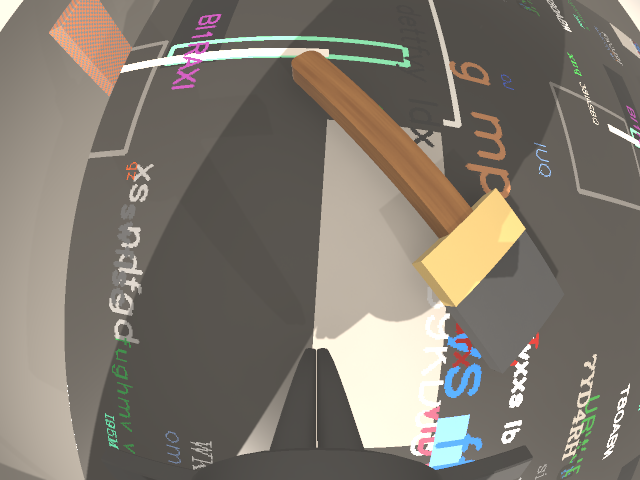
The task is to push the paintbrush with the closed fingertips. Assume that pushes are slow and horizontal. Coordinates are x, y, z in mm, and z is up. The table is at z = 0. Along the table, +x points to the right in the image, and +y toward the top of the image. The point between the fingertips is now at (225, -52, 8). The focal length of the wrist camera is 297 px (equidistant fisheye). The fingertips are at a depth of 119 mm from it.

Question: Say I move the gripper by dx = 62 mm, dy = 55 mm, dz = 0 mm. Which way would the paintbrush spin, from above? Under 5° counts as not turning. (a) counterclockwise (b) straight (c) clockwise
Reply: b

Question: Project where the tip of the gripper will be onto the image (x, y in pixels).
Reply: (450, 226)

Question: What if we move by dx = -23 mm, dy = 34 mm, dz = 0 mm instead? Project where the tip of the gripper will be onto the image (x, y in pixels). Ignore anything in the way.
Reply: (262, 272)
